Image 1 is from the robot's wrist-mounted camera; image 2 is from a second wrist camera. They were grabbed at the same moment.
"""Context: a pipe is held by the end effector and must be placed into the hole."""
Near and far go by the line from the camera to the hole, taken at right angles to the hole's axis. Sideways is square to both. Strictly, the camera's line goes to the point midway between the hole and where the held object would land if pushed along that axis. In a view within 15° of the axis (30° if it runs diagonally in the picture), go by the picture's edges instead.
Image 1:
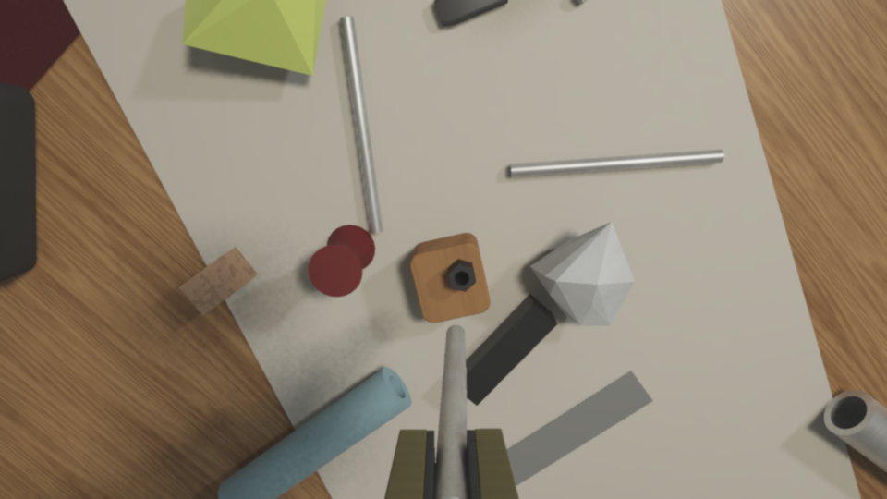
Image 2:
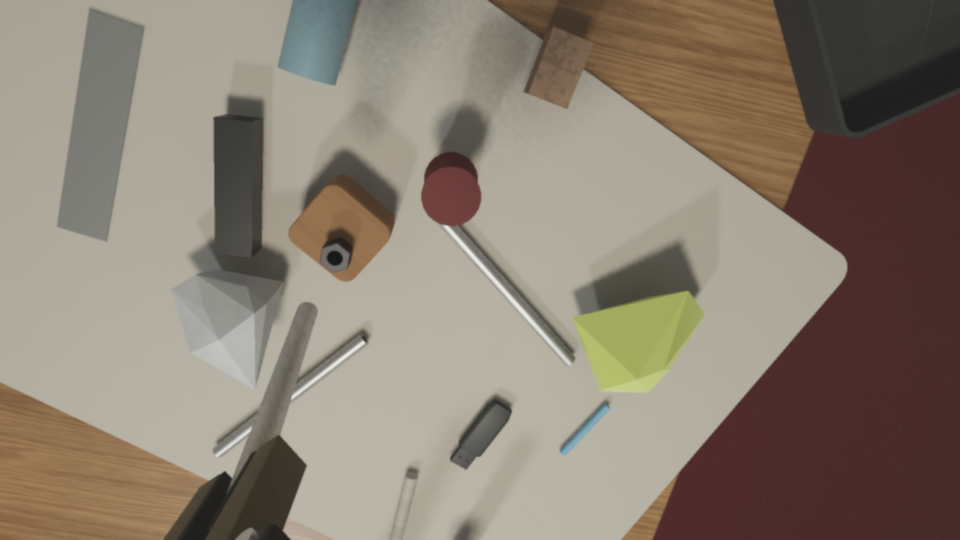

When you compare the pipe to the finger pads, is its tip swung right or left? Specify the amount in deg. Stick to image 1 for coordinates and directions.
1 degree right
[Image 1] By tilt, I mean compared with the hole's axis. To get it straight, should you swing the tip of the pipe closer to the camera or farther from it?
closer
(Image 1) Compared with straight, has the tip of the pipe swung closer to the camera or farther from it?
farther
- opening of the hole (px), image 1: (461, 278)
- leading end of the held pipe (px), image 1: (455, 333)
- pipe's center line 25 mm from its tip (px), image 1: (455, 355)
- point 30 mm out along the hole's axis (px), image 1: (462, 297)
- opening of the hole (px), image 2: (334, 258)
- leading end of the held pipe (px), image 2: (307, 311)
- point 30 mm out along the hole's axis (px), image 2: (322, 278)
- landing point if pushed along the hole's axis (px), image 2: (340, 253)
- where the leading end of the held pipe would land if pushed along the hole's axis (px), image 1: (454, 278)
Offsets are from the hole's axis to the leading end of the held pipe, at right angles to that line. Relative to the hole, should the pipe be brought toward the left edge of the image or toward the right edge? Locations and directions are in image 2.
It should be brought toward the left edge.
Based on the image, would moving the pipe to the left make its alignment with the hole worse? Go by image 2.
No
